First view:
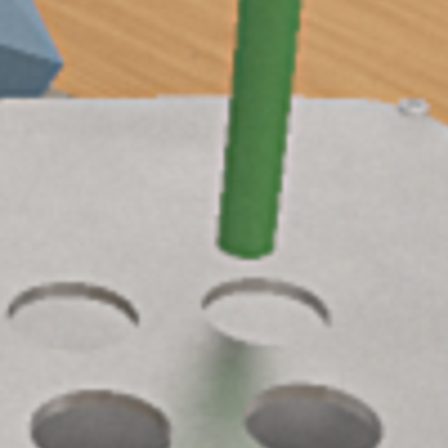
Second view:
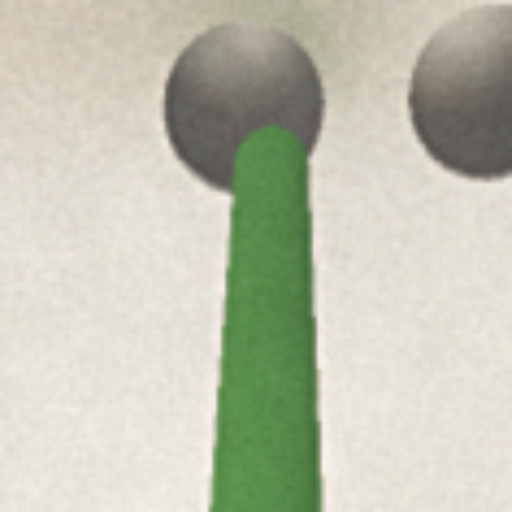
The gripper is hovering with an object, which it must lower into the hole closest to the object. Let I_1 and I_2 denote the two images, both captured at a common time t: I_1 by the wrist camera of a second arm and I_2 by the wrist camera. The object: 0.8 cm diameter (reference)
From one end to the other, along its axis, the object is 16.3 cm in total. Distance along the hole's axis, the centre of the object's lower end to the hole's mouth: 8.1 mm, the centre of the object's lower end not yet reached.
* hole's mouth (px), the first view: [266, 310]
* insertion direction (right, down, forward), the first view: [-0.02, 0.81, 0.59]

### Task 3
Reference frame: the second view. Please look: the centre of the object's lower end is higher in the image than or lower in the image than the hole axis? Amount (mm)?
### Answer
lower, 3.7 mm

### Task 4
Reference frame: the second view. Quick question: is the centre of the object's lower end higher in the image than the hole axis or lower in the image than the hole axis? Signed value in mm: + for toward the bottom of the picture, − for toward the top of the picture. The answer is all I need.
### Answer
3.7
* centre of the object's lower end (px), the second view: [271, 167]
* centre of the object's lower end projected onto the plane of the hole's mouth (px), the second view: [272, 147]
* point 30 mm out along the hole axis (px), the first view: [289, 110]
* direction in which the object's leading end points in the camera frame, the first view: [-0.01, 0.81, 0.59]
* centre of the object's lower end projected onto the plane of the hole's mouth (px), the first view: [239, 296]
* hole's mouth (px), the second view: [243, 110]
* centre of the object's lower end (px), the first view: [245, 244]
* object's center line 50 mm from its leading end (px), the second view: [269, 322]
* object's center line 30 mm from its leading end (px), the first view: [266, 40]
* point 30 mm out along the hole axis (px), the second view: [238, 186]

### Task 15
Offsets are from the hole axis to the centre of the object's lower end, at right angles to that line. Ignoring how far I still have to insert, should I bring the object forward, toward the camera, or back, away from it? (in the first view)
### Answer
I should bring it forward.

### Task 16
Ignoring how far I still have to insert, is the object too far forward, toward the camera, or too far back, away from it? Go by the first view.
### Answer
It's too far back.
